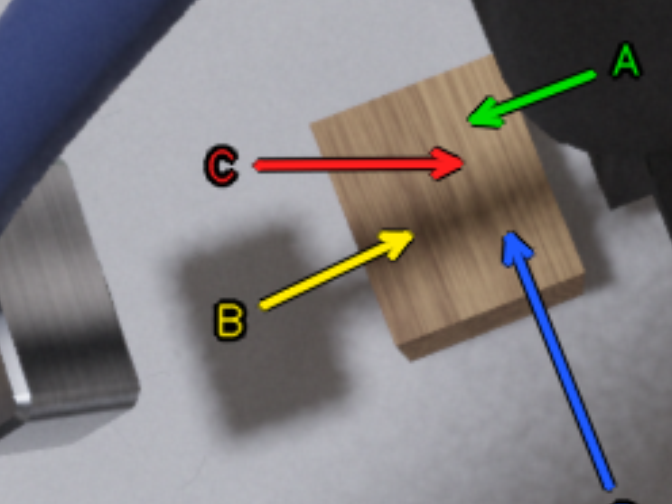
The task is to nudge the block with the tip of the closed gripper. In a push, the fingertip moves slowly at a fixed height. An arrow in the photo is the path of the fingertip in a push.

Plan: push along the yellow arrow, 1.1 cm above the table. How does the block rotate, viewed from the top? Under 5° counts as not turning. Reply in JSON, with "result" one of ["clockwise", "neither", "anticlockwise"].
{"result": "neither"}
